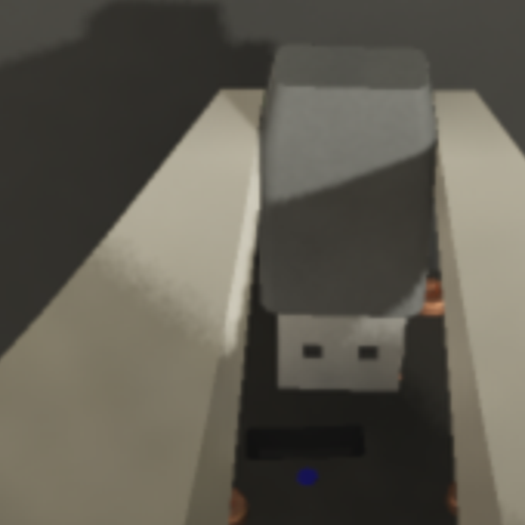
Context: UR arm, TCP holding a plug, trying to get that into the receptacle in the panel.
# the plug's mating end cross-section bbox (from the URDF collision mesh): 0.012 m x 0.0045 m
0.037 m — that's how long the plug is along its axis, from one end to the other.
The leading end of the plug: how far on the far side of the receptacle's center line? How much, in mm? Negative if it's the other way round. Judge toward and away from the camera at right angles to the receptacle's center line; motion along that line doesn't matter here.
0
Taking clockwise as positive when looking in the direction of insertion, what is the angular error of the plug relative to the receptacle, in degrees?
4°
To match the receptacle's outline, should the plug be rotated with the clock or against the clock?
against
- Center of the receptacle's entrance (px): [305, 442]
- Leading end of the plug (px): [338, 375]
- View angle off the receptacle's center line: 43°
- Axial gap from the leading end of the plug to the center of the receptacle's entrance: 10 mm
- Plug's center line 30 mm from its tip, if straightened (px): [340, 132]
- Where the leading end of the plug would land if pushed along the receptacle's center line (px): [338, 440]
